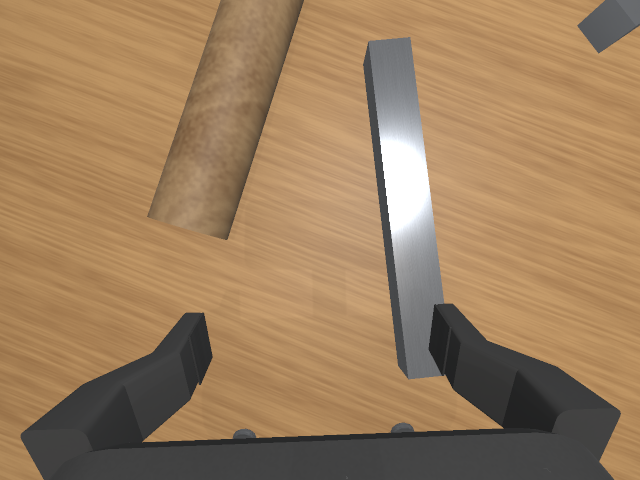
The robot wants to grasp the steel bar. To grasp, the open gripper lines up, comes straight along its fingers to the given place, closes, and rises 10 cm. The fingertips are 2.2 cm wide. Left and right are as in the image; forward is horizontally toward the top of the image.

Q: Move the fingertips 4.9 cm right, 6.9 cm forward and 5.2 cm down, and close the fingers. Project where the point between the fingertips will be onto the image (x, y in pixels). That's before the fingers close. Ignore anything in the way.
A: (402, 192)

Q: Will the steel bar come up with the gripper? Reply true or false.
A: true

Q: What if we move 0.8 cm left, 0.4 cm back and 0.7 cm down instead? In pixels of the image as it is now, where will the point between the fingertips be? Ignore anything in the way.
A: (300, 337)

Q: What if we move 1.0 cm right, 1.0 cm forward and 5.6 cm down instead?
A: (336, 291)
